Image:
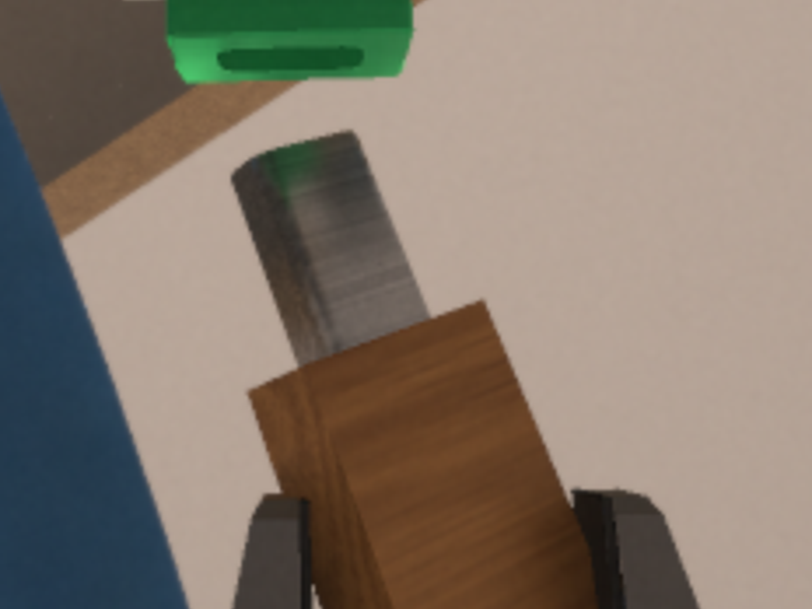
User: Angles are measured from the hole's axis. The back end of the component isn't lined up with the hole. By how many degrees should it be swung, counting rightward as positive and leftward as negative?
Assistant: -19°
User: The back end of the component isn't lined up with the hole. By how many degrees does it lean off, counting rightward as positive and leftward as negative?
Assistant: +19°
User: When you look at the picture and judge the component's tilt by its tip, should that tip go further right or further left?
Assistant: The tip should go further right.
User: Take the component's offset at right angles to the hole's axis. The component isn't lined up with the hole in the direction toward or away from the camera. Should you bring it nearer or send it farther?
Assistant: Nearer
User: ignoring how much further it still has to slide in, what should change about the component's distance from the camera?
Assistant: make it closer
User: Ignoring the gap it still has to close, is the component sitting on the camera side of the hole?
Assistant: No
